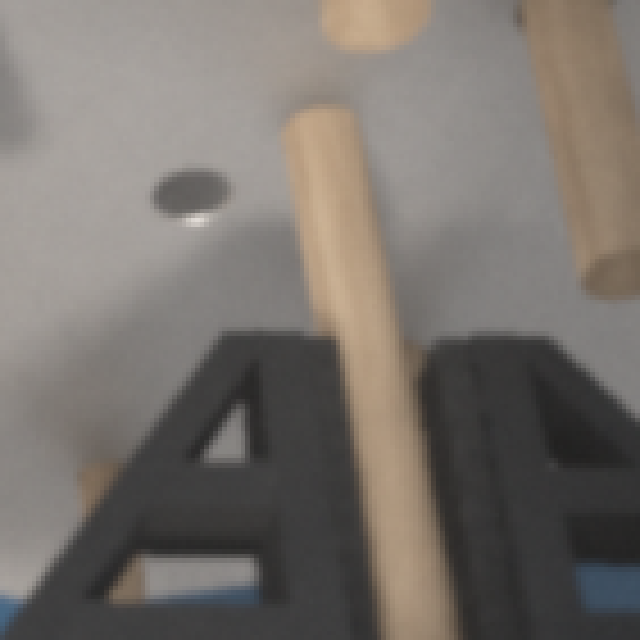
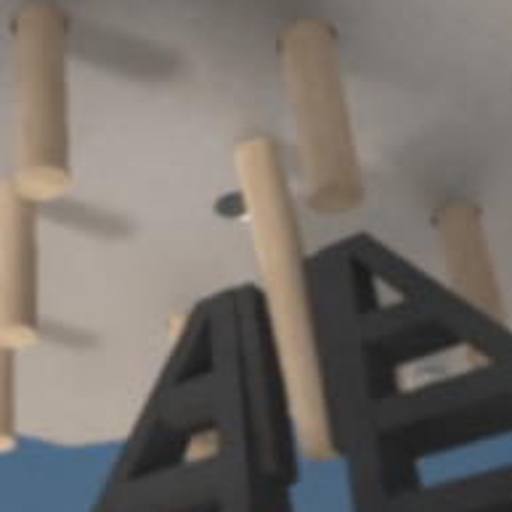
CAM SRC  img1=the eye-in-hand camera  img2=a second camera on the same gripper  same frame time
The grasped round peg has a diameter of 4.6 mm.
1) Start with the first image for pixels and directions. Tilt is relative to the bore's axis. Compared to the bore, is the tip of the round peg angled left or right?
Left.
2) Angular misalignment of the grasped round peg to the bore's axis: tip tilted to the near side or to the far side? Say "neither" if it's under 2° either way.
near side
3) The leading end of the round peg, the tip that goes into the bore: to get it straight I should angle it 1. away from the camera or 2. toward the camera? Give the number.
1
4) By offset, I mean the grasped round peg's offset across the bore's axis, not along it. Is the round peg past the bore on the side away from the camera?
No
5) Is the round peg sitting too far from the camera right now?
No
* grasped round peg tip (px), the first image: (320, 129)
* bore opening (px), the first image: (191, 196)
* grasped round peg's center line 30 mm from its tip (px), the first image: (403, 573)
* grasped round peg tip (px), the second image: (256, 152)
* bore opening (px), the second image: (237, 206)
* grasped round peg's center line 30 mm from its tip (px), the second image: (316, 401)
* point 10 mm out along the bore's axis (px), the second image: (246, 279)
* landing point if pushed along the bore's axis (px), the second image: (256, 149)
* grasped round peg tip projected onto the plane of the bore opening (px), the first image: (319, 125)
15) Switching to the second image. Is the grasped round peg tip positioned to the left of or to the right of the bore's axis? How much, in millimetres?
right, 2.8 mm
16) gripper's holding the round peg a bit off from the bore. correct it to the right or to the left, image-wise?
to the left
